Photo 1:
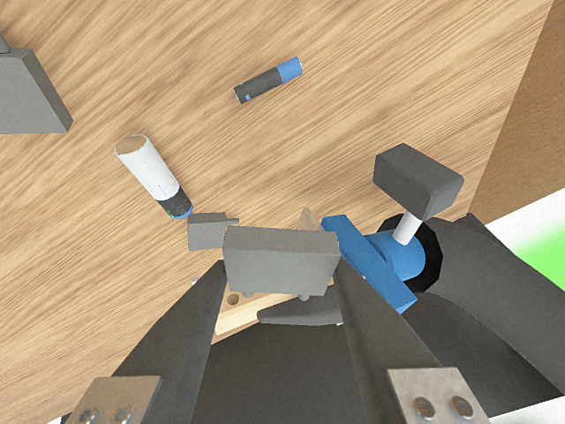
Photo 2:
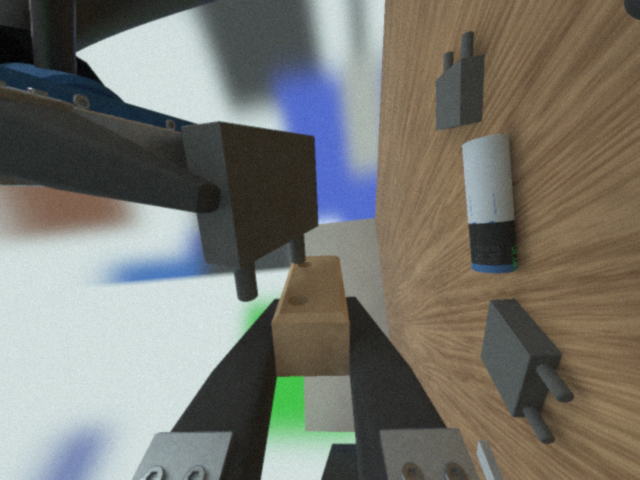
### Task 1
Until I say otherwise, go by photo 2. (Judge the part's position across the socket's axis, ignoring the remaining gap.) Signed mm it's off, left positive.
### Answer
9.6 mm
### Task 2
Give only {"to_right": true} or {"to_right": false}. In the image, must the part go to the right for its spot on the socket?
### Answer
{"to_right": true}
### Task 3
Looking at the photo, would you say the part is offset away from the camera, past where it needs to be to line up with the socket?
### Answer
No
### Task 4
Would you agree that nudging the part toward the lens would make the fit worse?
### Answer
Yes
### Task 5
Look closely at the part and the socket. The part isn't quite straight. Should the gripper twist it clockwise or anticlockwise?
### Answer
anticlockwise
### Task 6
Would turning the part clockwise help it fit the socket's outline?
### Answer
No.
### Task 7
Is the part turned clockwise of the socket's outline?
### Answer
Yes.
